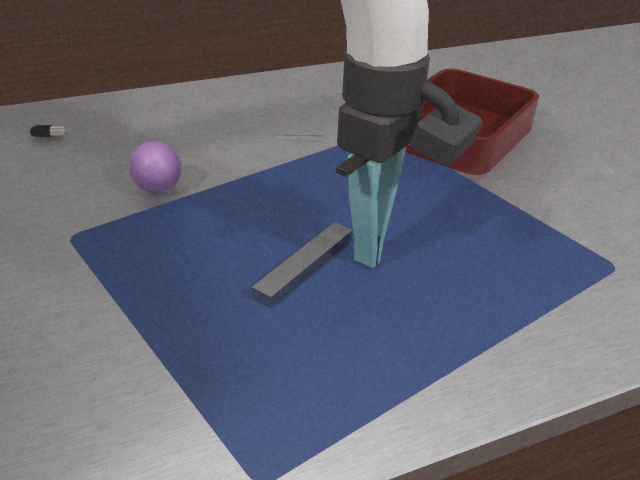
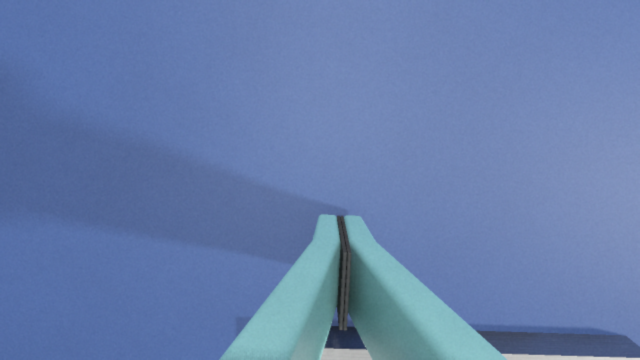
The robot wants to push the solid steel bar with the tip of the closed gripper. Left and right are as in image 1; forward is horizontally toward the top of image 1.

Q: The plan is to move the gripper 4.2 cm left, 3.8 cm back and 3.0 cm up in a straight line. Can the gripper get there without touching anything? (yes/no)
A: yes
